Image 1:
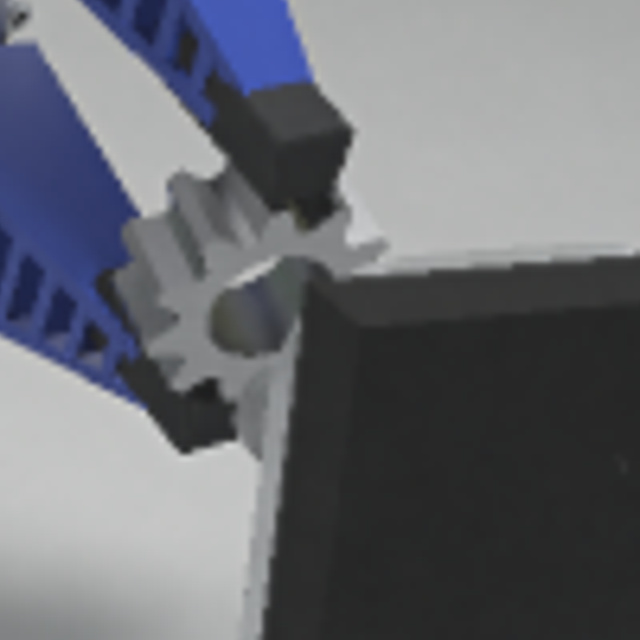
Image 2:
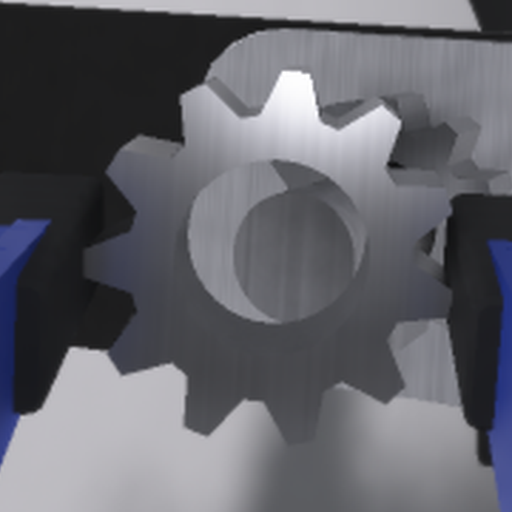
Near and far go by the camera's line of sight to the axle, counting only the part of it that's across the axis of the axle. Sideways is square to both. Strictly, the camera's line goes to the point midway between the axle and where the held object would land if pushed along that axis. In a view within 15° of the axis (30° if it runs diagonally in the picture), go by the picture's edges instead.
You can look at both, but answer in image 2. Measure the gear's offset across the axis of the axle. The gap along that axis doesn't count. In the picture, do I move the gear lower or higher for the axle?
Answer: Move it lower in the picture.
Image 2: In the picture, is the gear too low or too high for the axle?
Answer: It's too high in the picture.
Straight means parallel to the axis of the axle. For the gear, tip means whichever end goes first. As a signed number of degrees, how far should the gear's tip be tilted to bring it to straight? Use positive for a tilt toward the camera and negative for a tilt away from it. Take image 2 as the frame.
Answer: +19°
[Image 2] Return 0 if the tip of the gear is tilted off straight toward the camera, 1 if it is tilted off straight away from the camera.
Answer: 1
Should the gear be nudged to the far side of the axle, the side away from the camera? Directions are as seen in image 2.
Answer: Yes
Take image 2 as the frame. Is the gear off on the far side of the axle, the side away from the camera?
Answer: No
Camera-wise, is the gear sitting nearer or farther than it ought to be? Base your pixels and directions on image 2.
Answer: nearer
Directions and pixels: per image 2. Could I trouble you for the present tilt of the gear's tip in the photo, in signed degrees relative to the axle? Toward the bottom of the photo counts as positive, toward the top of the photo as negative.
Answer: -9°
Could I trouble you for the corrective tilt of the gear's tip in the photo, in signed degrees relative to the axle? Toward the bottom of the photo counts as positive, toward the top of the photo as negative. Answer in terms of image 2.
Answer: +9°
